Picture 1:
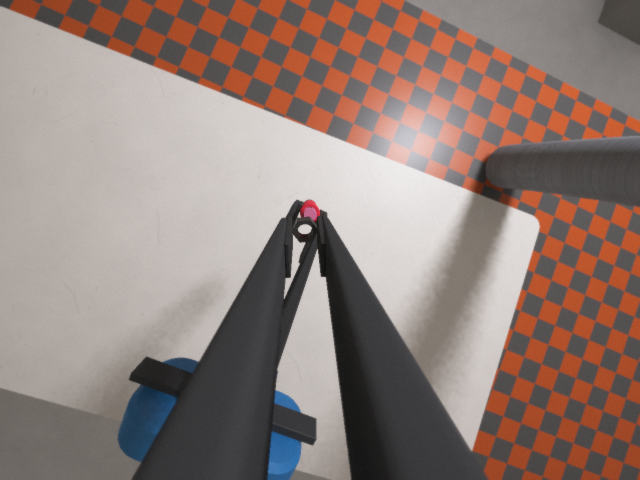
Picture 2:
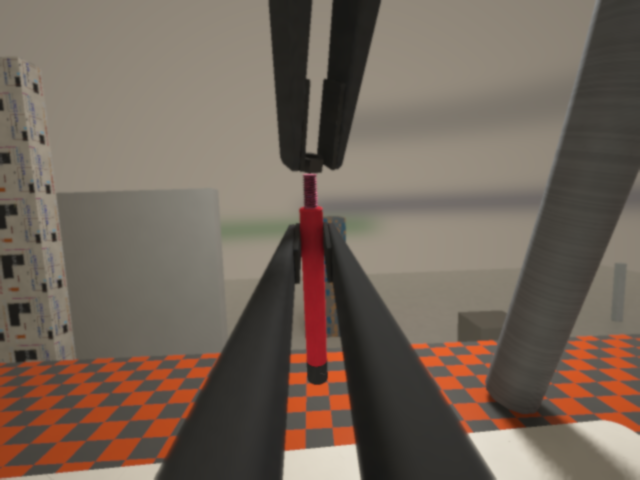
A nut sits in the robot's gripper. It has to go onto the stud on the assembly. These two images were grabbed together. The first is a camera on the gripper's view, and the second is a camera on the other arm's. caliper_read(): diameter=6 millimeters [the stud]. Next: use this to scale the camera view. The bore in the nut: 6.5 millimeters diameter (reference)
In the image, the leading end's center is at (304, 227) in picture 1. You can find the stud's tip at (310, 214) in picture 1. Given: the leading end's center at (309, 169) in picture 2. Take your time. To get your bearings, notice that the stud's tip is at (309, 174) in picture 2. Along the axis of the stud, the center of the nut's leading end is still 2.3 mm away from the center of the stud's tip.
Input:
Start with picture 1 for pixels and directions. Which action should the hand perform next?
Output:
Tilt the nut's rear end 2.3° to the left and 15.1° toward the top of the picture, pivoting on its leading end. Shift the nut 2.3 mm to the right and 5.2 mm toward the top of the picture. Then slide it straight on.
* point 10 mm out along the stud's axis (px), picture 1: (310, 216)
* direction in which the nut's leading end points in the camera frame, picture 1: [-0.07, -0.40, 0.91]
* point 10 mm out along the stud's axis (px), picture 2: (308, 148)
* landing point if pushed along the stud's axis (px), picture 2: (309, 175)
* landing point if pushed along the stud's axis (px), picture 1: (304, 226)
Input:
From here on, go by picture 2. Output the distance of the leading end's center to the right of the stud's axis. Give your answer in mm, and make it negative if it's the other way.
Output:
-0.1
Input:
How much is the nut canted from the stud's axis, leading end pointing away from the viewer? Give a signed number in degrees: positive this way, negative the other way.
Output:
+13.1
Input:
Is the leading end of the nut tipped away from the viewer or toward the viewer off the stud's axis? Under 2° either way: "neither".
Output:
away
